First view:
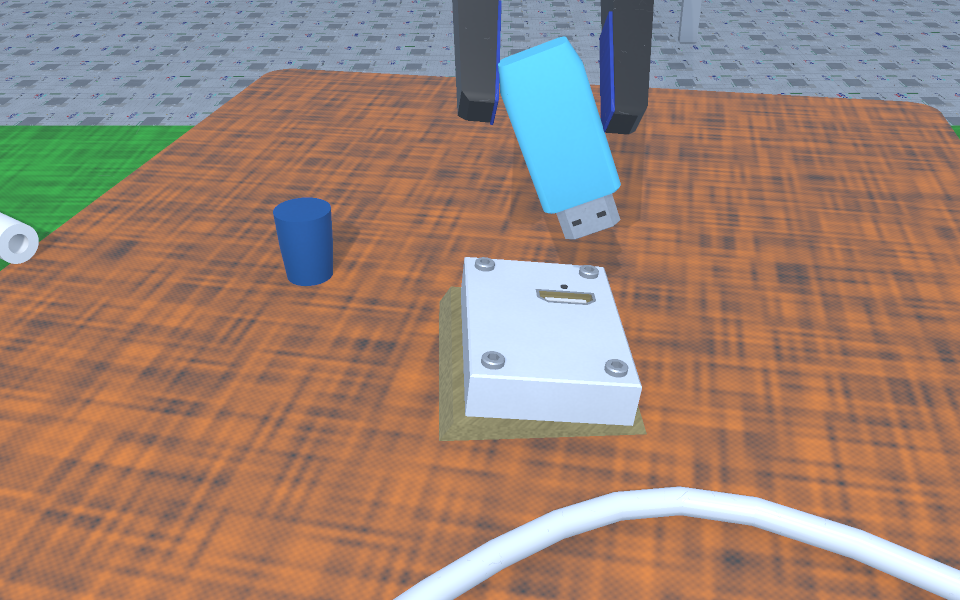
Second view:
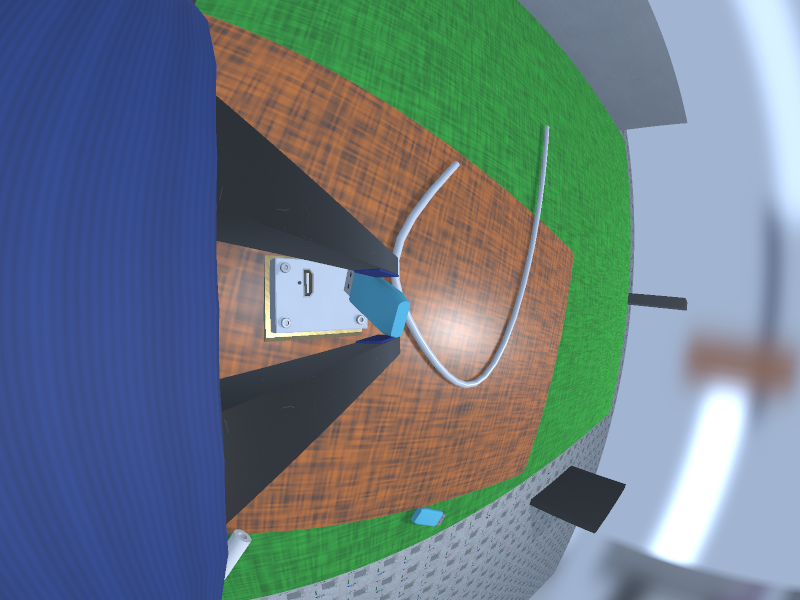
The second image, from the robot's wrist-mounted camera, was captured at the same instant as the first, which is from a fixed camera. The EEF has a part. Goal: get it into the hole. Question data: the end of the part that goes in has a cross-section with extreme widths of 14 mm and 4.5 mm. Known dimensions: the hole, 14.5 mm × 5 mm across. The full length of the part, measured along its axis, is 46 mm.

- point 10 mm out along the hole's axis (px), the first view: (572, 264)
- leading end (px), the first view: (592, 229)
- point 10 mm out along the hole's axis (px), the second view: (315, 281)
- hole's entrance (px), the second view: (308, 283)

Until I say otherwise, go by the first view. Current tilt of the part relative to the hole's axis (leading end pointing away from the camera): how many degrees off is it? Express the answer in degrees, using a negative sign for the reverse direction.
5

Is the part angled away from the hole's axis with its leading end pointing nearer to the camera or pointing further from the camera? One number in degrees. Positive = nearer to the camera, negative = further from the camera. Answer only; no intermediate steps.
-5

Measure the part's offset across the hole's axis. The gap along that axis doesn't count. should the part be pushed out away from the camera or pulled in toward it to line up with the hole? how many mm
pushed out away from the camera, 11.5 mm

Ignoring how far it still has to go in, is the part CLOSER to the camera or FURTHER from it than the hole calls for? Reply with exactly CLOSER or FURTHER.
CLOSER
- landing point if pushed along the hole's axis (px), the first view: (575, 321)
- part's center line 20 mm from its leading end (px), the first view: (568, 157)
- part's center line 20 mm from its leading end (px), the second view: (368, 293)

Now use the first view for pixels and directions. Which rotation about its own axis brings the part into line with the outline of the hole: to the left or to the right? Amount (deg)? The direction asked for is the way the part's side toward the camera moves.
0 degrees

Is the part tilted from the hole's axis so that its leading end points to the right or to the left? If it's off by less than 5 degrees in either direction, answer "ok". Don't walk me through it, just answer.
right

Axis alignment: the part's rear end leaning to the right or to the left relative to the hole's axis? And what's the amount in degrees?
left, 26 degrees
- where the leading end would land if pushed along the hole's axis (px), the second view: (327, 281)
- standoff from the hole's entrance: 26.6 mm
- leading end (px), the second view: (349, 277)
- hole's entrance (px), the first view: (566, 297)
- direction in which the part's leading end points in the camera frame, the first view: [0.34, 0.80, 0.49]

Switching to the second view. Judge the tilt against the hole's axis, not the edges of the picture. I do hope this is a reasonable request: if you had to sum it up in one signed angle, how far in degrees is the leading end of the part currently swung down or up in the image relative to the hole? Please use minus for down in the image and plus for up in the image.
+26°

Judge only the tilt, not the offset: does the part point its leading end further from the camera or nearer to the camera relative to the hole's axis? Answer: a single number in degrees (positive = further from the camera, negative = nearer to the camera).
6

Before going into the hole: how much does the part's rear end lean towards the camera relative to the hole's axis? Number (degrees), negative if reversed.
6
